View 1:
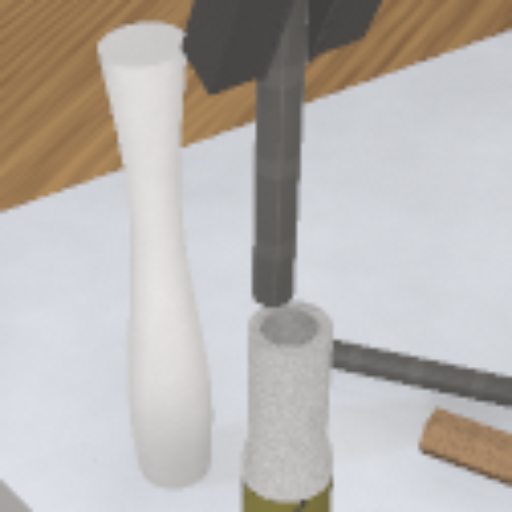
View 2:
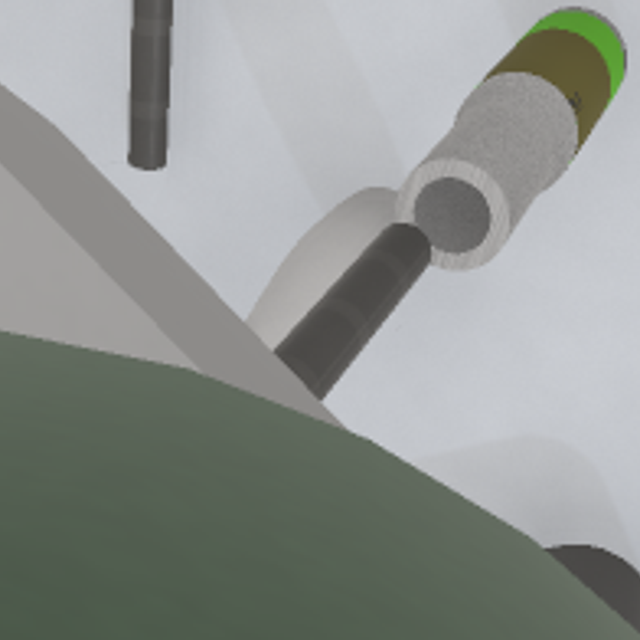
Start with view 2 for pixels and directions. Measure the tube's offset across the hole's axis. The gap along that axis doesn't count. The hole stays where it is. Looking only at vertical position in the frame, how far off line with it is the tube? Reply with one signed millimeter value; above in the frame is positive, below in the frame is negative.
-5.5 mm

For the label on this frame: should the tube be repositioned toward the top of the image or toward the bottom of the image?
Top

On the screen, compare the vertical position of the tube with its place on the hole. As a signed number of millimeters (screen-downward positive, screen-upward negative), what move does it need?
-5.5 mm

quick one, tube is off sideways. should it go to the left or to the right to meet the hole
to the right
